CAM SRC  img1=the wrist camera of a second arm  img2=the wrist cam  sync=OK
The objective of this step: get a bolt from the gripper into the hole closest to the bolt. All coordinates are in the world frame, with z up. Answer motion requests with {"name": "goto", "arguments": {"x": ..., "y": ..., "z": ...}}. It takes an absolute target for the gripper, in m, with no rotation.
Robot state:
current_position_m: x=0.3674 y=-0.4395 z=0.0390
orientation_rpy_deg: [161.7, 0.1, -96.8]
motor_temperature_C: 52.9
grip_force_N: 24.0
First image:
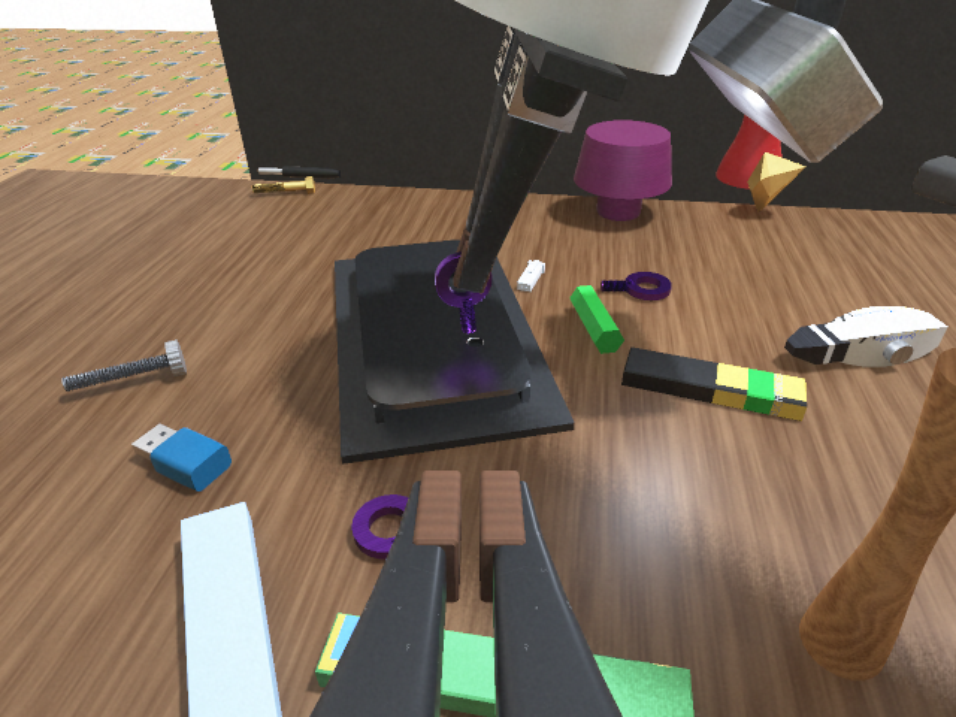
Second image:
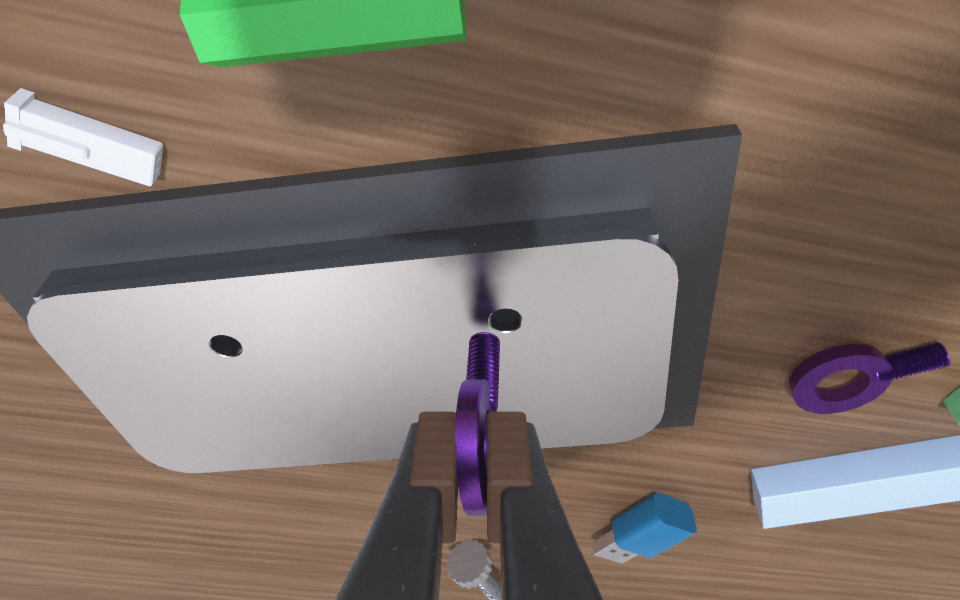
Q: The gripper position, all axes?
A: x=0.3674 y=-0.4395 z=0.0390

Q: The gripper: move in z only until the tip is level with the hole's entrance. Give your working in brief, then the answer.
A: Now at x=0.3674 y=-0.4395 z=0.0390
Move by x=0.0000 y=0.0000 z=-0.0032
x: 0.3674 + 0.0000 = 0.3674
y: -0.4395 + 0.0000 = -0.4395
z: 0.0390 - 0.0032 = 0.0358
Answer: {"name": "goto", "arguments": {"x": 0.3674, "y": -0.4395, "z": 0.0358}}

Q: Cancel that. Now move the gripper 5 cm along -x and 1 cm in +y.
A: {"name": "goto", "arguments": {"x": 0.3174, "y": -0.4295, "z": 0.0390}}
